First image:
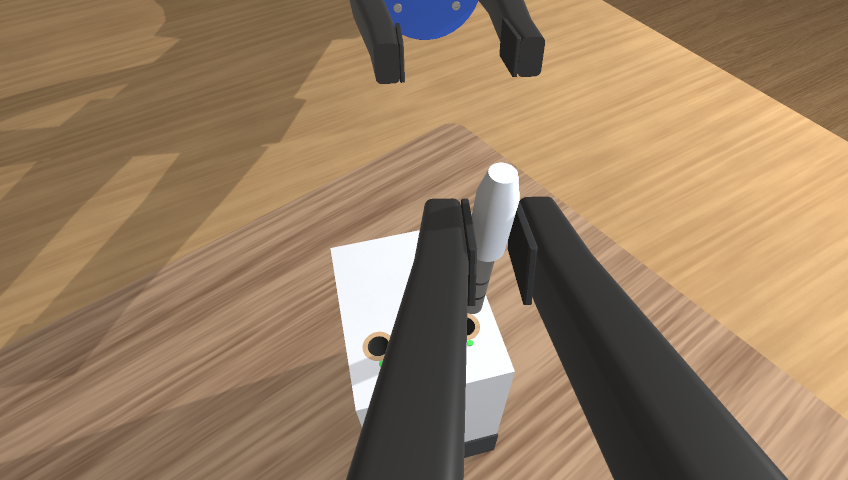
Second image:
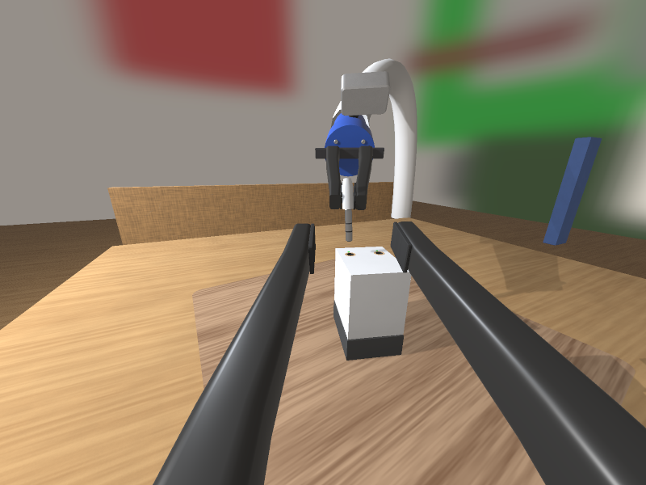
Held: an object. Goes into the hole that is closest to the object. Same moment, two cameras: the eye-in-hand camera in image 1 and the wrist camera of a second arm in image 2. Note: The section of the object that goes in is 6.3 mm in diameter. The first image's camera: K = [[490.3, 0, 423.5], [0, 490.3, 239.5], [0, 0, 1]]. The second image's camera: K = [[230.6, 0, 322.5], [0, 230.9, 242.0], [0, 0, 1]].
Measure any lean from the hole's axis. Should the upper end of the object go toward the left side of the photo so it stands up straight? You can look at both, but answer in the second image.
No
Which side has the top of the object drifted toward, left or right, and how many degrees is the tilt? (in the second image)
Left, 4.0°
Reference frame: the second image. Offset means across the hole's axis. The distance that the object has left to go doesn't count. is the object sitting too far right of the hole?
no
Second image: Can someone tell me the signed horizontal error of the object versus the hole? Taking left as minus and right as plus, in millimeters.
-2 mm
